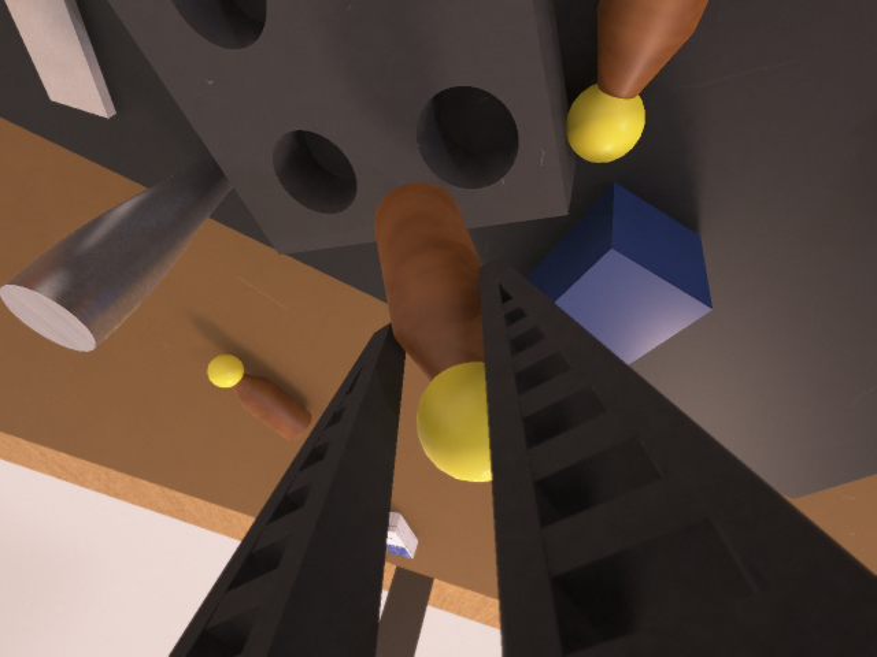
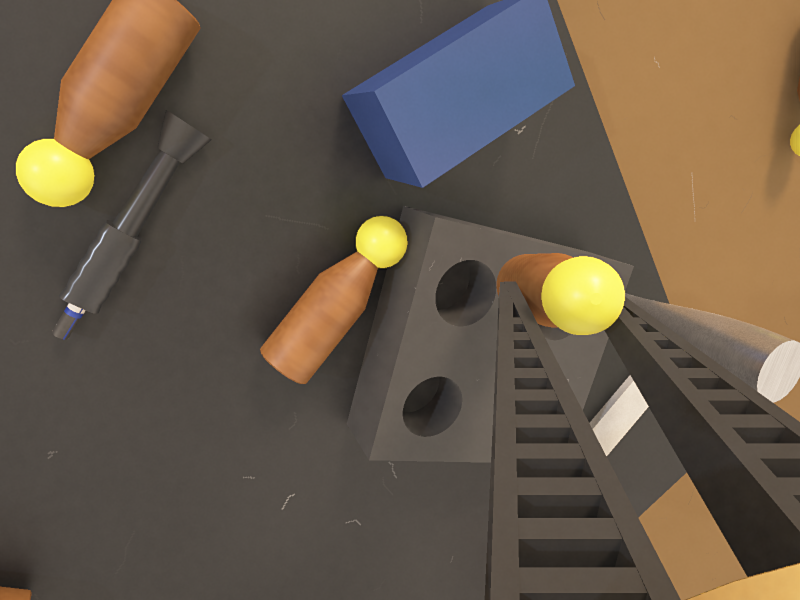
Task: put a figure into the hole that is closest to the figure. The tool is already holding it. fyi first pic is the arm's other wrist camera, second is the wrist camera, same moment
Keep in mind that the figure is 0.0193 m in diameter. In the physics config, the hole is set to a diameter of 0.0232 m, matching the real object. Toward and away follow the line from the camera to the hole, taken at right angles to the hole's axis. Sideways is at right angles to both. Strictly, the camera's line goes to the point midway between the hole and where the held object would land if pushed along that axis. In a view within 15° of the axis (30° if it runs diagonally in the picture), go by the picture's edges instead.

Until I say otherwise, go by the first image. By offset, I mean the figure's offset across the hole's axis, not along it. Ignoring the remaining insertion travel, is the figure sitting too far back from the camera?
Yes.
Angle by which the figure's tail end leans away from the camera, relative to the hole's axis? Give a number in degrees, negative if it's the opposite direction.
-12
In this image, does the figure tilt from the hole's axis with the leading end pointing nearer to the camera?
no
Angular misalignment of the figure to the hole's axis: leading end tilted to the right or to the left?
left
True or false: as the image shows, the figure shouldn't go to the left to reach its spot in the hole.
True
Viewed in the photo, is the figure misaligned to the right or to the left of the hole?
Left
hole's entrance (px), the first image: (466, 141)
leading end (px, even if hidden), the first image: (416, 220)
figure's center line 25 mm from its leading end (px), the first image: (438, 294)
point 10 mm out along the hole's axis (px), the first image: (455, 163)
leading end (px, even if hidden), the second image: (526, 284)
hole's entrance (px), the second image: (466, 293)
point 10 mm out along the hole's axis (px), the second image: (481, 302)
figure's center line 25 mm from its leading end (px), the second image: (547, 288)
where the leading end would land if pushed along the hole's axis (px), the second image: (501, 273)
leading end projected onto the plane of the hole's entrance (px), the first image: (434, 186)
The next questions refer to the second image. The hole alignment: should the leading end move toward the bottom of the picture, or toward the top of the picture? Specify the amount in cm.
1.14 cm down
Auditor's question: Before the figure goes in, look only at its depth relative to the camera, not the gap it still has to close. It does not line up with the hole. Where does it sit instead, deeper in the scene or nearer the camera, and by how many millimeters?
Deeper in the scene, 8.7 mm
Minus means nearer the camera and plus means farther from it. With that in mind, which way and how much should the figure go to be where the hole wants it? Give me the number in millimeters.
-8.7 mm
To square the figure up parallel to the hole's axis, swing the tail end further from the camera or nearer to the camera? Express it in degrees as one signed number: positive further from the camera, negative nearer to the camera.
26
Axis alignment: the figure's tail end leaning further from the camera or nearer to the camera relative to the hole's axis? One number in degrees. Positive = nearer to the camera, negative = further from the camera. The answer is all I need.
26
